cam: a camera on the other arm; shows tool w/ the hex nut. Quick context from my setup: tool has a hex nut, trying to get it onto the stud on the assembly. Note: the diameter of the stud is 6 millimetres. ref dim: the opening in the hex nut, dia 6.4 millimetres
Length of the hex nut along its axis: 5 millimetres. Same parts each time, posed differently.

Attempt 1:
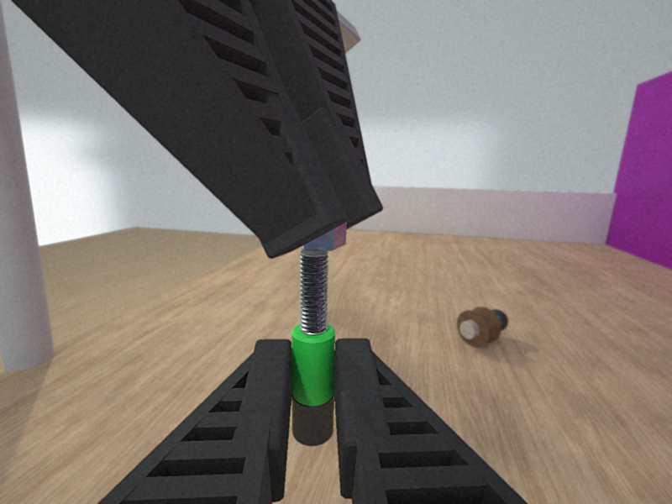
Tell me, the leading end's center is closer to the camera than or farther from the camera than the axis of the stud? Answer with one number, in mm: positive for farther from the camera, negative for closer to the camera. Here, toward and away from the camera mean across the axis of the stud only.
1
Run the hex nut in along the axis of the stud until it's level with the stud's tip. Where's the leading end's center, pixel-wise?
x=318, y=250
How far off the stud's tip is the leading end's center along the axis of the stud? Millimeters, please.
1 mm

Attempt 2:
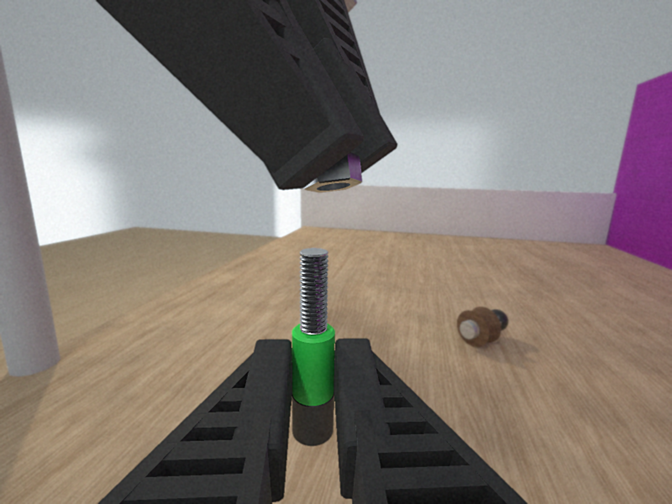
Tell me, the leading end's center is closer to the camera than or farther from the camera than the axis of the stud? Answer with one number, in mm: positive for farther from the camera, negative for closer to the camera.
-2
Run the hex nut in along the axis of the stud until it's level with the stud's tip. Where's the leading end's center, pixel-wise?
x=332, y=254
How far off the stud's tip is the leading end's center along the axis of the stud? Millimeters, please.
13 mm
